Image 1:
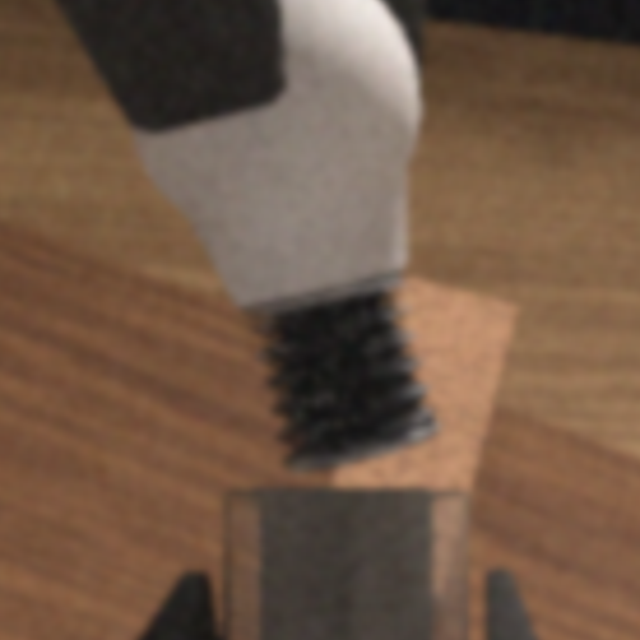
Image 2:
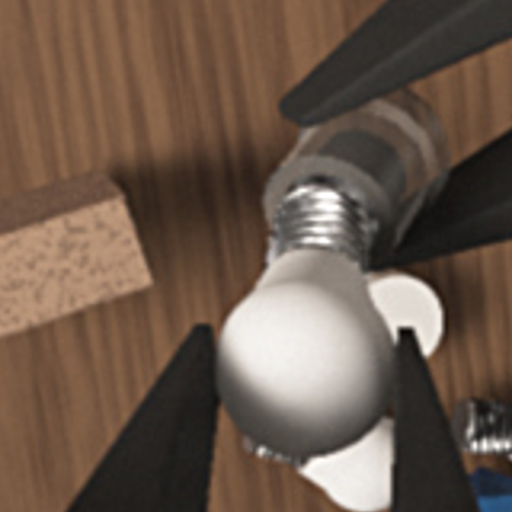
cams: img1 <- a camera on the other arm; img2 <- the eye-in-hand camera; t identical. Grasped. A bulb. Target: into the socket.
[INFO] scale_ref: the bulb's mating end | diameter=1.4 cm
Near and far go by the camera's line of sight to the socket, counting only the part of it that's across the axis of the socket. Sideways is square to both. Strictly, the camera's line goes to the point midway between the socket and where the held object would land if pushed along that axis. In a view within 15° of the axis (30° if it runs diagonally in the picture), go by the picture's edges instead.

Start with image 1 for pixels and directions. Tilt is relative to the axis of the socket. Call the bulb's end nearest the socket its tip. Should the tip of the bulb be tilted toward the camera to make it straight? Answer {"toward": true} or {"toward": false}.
{"toward": true}
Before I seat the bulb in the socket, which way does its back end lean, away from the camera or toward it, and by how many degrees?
Toward the camera, by 12 degrees.
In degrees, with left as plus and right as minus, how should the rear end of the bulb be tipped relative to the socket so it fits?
-14°
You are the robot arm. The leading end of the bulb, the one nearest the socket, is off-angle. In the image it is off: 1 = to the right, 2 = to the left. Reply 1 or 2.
1
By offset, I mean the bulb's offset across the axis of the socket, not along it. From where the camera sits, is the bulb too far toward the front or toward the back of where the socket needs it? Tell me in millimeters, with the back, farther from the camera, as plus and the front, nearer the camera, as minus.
-0.9 mm
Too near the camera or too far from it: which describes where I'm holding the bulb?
Too near the camera.
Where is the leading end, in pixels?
(363, 452)
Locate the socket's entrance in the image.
(346, 493)
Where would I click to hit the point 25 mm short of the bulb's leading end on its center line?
(286, 151)
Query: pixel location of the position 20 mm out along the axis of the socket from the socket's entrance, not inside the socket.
(345, 255)
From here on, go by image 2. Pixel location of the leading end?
(322, 221)
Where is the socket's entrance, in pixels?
(330, 218)
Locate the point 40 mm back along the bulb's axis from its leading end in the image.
(300, 434)
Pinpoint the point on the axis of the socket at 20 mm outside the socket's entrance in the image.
(276, 294)
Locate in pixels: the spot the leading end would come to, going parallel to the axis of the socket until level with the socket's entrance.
(330, 209)
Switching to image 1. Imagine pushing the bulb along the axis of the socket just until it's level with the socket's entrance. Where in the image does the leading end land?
(363, 493)
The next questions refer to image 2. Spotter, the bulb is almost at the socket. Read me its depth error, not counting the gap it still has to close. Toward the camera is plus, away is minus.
+1.5 mm
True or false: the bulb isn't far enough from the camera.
True
